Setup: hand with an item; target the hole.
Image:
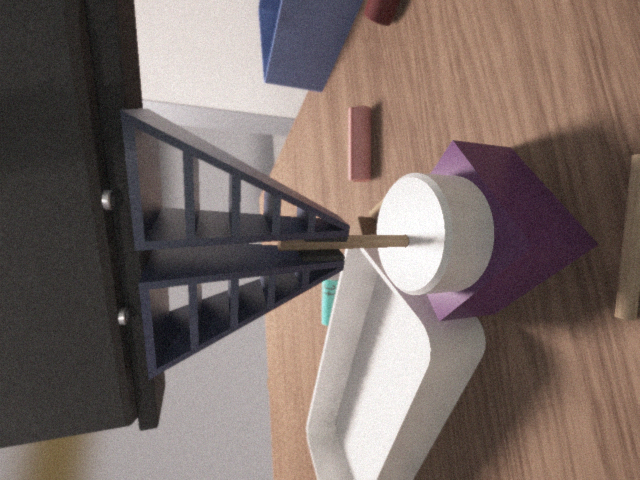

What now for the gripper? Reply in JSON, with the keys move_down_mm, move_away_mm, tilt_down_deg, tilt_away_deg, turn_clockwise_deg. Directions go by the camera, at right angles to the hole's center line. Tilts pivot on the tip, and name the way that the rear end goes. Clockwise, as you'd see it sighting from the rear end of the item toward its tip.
{"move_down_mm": 0.1, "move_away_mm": 0.1, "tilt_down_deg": 0, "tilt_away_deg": 0, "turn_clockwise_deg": 0}
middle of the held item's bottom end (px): (404, 240)
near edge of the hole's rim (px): (409, 240)
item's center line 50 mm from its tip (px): (283, 243)
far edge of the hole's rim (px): (401, 240)
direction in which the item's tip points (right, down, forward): [0.93, -0.02, 0.36]
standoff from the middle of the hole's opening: 0.2 mm
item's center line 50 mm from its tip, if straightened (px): (283, 243)
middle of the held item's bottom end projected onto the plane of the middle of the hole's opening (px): (405, 240)
